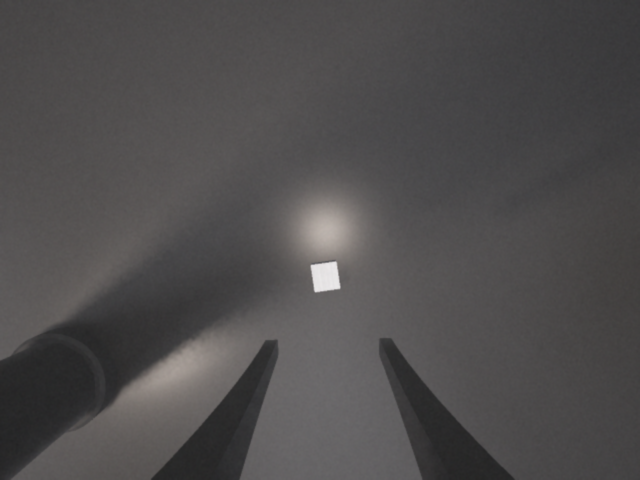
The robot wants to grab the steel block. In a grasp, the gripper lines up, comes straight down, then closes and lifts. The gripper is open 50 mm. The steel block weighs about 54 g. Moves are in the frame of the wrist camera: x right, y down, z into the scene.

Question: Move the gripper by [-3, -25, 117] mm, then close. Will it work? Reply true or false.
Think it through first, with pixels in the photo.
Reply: Open fingertips: [291, 274] and [351, 273]
Their height above the table: 19 mm
Way in: clear.
Between the pads: nothing. They close 5 mm short of it.
Answer: false

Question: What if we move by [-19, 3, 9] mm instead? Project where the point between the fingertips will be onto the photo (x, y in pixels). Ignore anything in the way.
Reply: [292, 347]
